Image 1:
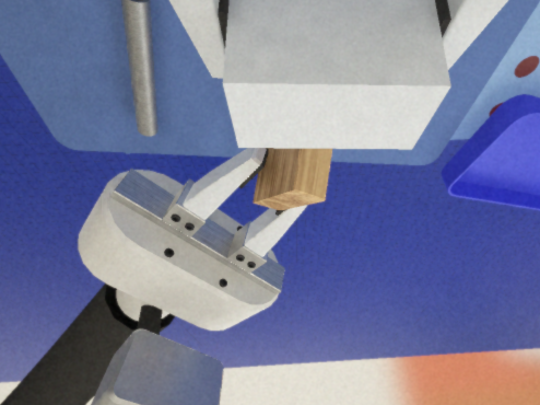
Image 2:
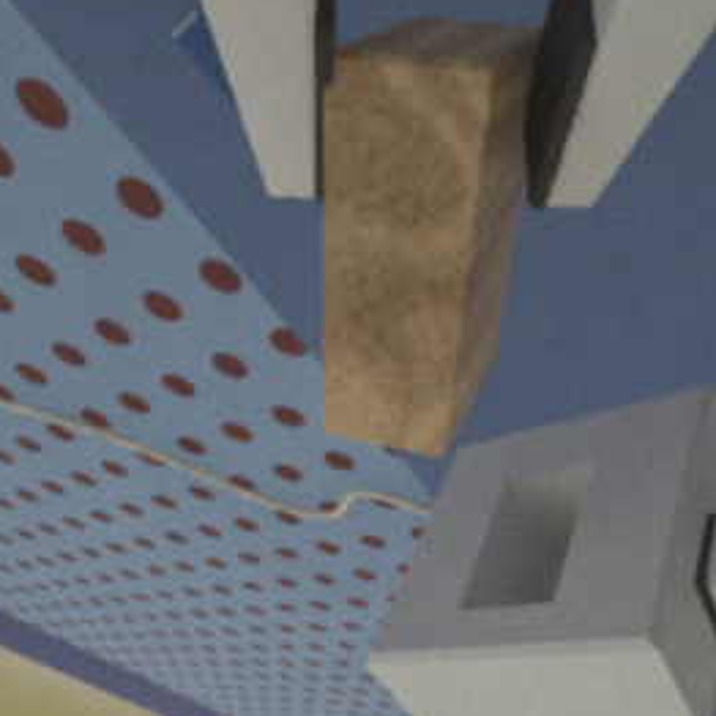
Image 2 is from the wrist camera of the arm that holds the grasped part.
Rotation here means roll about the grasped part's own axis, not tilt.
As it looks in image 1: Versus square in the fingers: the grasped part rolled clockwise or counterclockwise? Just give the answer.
Counterclockwise
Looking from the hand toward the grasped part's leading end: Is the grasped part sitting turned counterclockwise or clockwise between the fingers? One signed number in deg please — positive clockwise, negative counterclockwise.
20.0
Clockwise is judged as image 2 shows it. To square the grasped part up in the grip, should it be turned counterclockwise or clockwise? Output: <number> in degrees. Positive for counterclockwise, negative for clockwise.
20.0
